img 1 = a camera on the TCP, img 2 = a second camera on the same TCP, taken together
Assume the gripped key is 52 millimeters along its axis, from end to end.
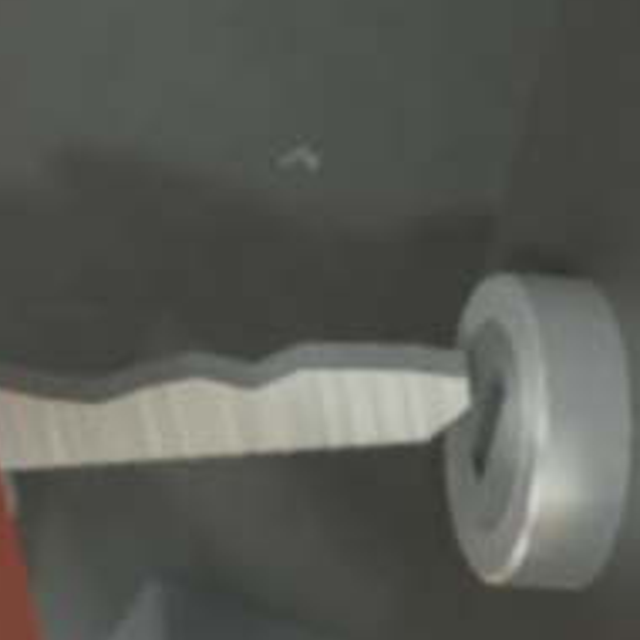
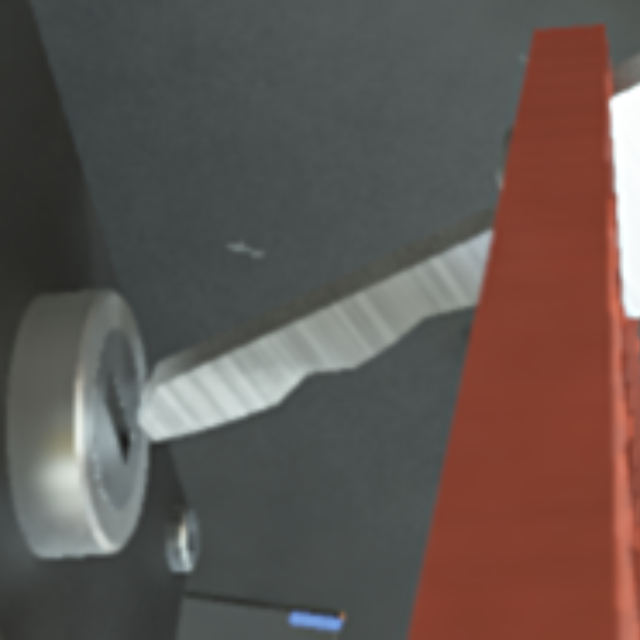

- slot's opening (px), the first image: (488, 425)
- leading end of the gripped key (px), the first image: (466, 379)
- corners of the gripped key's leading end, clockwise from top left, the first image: (463, 352), (467, 378), (469, 405), (465, 379)
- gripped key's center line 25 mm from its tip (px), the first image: (67, 409)
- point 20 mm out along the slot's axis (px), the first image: (165, 400)
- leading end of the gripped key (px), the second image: (147, 419)
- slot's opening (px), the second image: (117, 418)
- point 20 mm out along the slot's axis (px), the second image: (384, 396)
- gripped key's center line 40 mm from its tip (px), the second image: (623, 197)
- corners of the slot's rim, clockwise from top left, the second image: (109, 368), (131, 435), (125, 466), (103, 400)
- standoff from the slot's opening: 1.5 mm
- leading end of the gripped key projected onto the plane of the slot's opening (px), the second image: (127, 421)
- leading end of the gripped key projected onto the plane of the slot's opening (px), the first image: (491, 380)
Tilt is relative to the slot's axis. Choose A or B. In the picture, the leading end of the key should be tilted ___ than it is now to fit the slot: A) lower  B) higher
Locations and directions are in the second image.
B
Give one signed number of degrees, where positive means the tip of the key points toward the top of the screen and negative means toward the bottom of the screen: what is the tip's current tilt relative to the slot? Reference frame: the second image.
-19.1
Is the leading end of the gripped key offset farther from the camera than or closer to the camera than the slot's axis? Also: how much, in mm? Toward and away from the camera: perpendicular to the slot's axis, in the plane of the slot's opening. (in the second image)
farther, 2.7 mm
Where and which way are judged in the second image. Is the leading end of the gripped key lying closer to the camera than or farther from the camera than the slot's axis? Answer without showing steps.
farther
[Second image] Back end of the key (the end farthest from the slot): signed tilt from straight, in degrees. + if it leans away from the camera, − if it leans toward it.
-8.6°
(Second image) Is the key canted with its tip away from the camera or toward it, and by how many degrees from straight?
Tip away from the camera, 8.6°
